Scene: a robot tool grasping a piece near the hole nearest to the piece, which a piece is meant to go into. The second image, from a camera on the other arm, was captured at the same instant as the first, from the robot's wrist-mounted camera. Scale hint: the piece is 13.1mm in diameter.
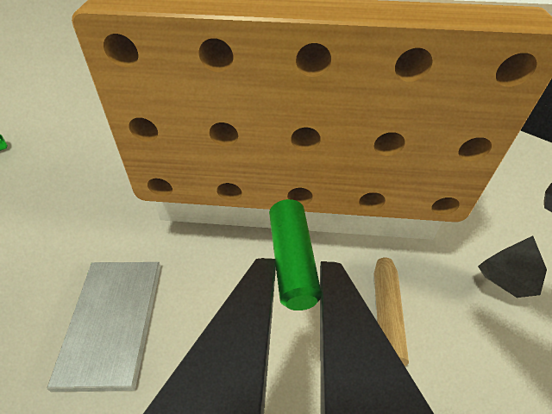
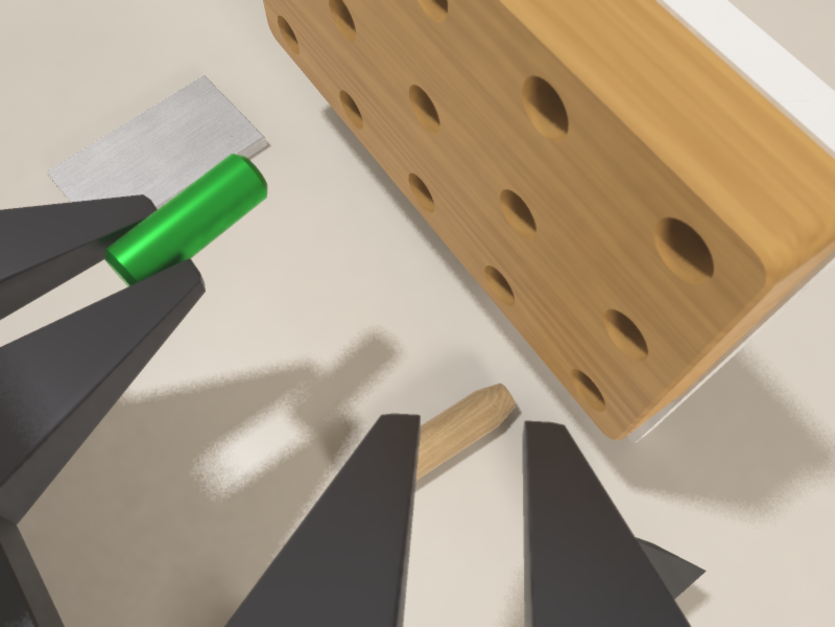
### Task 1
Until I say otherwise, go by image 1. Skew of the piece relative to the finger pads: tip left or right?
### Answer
Left
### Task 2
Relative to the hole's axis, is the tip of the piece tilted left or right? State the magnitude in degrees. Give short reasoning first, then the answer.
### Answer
Tip at (286, 208)
30 mm back along its center line: (297, 277)
If it were straight, that would be at (281, 277)
The difference has a component of 16.4 px right
At about 3.11 px/mm, that's 16.4 / 3.11 = 5.3 mm
Its tail end leans asin(5.3 / 30) = 10° that way, so its tip points left
Final answer: Left, 10°
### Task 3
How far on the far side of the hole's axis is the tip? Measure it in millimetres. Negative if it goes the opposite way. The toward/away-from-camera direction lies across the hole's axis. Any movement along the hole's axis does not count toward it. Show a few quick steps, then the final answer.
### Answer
Image 1: tip at (286, 208), hole at (305, 139)
Image 2: tip at (253, 172), hole at (424, 109)
Let g be the gap along the axis, d the offset away from image 1's camera, and s the offset to the right in image 1
s ≈ -6.5 mm
In image 1 it looks 25.4 mm out along the axis: 0.61 g + 0.79 d + 0.02 s = 25.4
In image 2 it looks 42.5 mm out along the axis: 0.92 g + 0.32 d - 0.22 s = 42.5
Solving: g = 45.7 mm, d = -2.9 mm
Final answer: -2.9
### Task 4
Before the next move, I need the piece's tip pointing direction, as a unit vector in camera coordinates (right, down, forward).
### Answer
[-0.09, -0.74, 0.66]
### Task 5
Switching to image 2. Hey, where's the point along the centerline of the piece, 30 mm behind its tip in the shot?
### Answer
(152, 251)
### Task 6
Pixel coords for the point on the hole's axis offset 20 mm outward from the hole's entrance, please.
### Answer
(358, 147)
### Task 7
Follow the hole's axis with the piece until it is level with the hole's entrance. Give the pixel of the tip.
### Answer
(409, 86)
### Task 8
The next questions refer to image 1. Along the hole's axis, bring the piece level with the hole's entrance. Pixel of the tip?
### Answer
(291, 134)
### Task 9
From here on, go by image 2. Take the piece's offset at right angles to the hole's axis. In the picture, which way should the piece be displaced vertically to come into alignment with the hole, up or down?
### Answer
Down
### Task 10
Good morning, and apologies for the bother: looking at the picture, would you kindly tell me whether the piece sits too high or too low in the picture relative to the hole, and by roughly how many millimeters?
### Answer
Too high, by 6.8 mm
